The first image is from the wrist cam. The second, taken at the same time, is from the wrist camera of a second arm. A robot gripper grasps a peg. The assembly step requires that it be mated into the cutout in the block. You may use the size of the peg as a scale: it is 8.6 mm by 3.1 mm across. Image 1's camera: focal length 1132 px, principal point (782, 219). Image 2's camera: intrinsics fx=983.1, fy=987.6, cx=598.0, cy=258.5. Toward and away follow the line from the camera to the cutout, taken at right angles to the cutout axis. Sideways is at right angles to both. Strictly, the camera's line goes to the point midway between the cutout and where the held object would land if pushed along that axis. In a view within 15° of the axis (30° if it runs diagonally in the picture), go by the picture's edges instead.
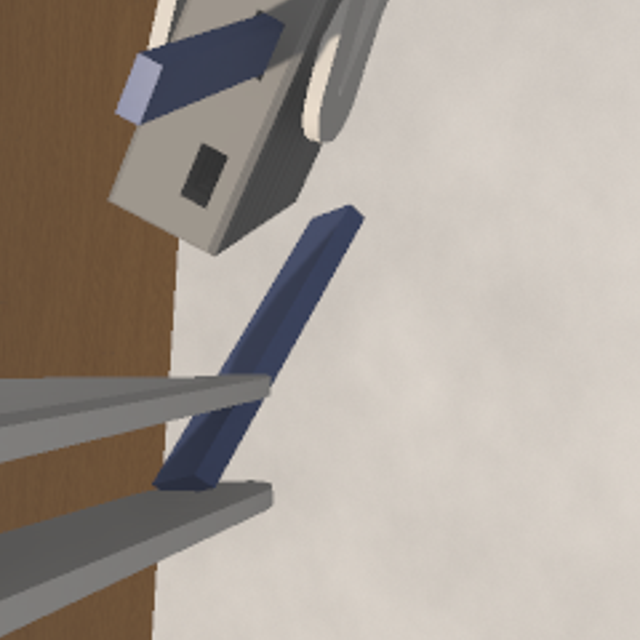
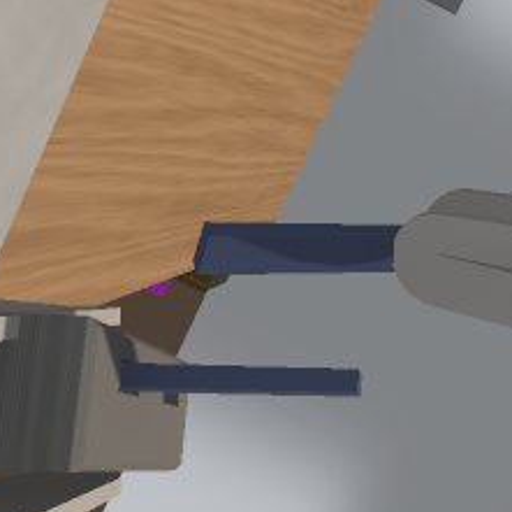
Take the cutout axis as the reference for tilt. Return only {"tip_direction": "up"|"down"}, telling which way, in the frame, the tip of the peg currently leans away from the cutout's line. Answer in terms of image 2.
{"tip_direction": "down"}
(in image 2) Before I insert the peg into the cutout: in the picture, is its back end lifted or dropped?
Lifted
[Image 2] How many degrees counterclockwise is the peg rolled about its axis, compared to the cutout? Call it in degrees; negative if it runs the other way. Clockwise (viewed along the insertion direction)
-32
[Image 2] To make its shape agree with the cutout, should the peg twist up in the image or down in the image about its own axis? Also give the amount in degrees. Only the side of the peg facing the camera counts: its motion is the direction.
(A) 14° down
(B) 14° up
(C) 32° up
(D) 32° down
D
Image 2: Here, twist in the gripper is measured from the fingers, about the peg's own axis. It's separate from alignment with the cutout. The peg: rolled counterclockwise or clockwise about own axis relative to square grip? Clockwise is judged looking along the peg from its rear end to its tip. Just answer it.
Counterclockwise
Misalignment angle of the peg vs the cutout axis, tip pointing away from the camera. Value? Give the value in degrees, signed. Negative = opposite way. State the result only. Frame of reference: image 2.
-28
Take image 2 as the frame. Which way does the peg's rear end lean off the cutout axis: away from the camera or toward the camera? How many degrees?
Away, 28°
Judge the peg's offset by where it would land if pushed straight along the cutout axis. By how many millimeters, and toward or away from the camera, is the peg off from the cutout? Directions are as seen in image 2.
4 mm toward the camera.
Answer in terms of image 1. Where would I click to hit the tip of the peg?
(338, 217)
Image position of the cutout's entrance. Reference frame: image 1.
(204, 175)
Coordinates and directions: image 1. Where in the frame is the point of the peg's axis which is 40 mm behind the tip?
(205, 447)
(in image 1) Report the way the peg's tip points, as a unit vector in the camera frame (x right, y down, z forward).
[0.15, -0.72, 0.67]
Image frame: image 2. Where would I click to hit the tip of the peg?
(200, 248)
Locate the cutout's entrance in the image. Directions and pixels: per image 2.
(171, 390)
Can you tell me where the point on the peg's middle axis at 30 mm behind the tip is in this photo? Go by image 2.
(379, 248)
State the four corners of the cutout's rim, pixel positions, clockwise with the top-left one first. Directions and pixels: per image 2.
(165, 374), (180, 379), (177, 406), (162, 403)
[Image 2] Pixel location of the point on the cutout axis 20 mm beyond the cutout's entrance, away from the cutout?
(304, 393)
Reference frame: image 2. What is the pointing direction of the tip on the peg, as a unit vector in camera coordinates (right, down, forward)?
[-0.78, 0.01, -0.62]
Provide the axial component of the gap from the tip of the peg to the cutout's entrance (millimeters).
4 mm
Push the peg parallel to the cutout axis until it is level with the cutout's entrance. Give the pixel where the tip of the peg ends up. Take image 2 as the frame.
(175, 247)
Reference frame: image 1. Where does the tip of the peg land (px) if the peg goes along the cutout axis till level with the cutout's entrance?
(348, 210)
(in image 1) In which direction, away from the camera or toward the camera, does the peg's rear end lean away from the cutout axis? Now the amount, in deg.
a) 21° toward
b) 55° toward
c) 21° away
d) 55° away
c
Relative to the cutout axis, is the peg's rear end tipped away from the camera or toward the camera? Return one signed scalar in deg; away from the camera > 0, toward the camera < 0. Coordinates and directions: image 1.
21
